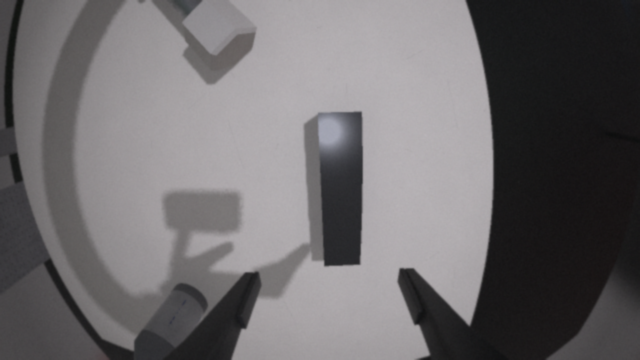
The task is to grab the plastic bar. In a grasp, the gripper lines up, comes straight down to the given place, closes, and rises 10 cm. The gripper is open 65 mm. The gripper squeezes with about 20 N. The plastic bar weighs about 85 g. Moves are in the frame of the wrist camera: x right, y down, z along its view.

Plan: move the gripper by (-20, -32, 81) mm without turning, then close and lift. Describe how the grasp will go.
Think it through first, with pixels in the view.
Open fingertips: (259, 197) and (341, 195)
Their height above the table: 19 mm
Way in: a finger hits the plastic bar at (344, 192).
Answer: A finger hits the plastic bar on the way in.
